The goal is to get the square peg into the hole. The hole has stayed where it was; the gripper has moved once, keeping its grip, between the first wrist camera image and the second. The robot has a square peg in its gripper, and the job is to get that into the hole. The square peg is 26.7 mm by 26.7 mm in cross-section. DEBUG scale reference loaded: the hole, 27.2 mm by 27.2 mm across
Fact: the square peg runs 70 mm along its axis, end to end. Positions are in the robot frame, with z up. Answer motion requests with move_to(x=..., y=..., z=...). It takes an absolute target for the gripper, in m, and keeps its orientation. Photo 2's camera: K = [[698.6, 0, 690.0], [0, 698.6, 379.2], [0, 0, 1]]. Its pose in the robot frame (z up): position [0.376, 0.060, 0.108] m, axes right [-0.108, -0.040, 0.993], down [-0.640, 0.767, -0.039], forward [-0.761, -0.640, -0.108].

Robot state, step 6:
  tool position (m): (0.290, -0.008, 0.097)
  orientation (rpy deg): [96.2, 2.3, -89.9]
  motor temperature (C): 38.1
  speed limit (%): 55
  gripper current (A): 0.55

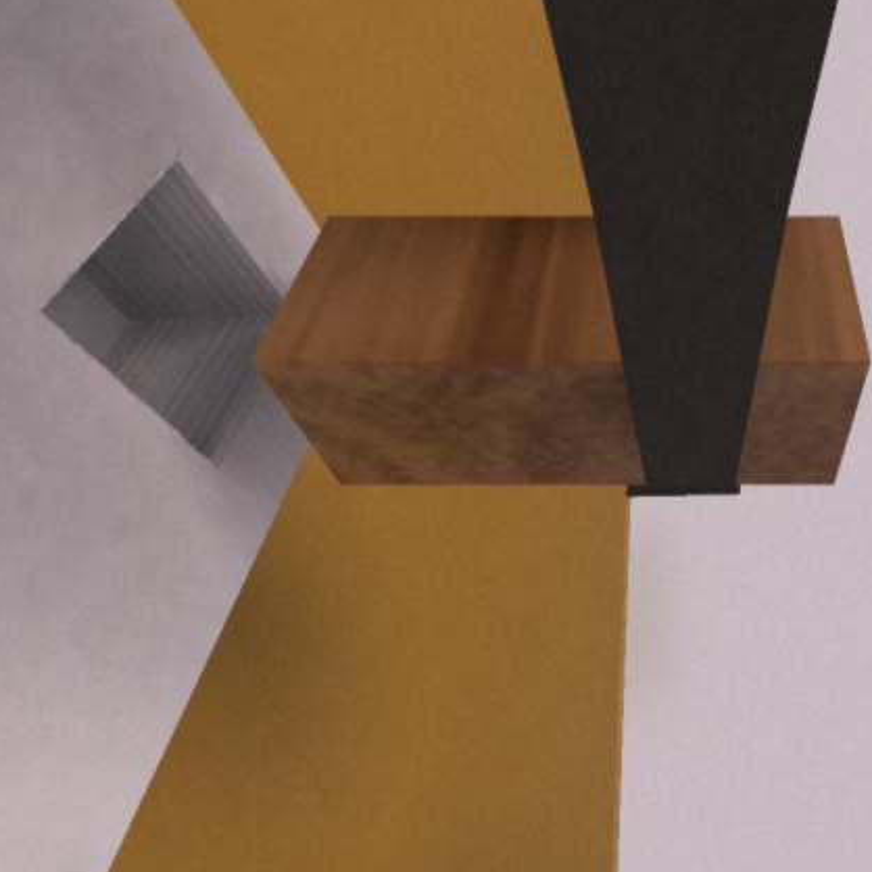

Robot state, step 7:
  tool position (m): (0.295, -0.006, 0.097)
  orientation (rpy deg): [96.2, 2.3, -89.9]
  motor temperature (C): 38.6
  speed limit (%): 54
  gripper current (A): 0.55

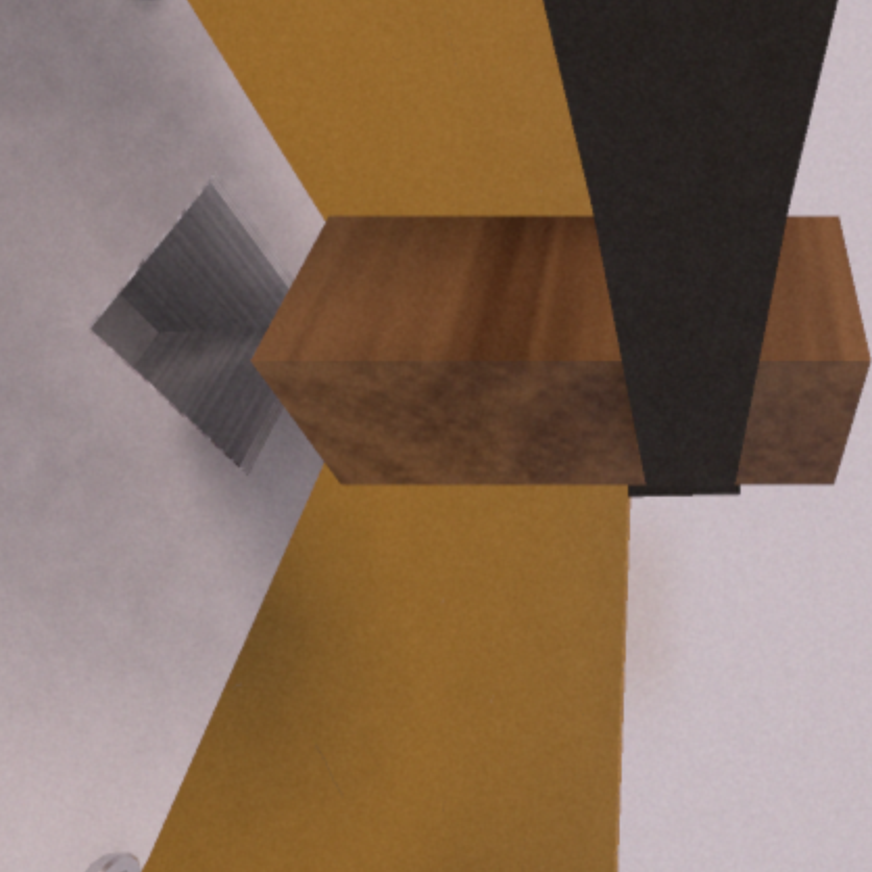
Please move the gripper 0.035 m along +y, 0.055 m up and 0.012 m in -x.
move_to(x=0.283, y=0.029, z=0.152)
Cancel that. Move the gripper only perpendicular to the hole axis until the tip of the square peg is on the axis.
move_to(x=0.301, y=-0.006, z=0.097)
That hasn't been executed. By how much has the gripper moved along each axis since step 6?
(0.005, 0.002, 0.000)
